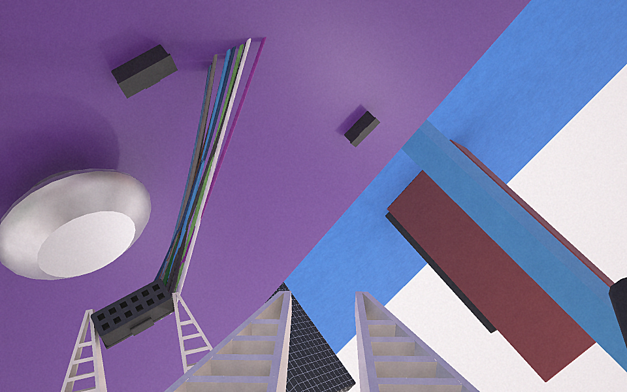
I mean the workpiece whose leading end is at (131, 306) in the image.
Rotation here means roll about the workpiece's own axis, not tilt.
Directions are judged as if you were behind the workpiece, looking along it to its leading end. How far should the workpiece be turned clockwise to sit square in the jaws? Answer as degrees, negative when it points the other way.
-19

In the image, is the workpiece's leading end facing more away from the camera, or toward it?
toward

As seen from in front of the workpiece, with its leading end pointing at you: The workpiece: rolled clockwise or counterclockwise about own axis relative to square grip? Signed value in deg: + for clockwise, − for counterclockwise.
-19

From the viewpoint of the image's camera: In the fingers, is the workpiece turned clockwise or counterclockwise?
counterclockwise

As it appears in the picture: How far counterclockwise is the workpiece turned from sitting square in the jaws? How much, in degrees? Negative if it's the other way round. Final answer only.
19
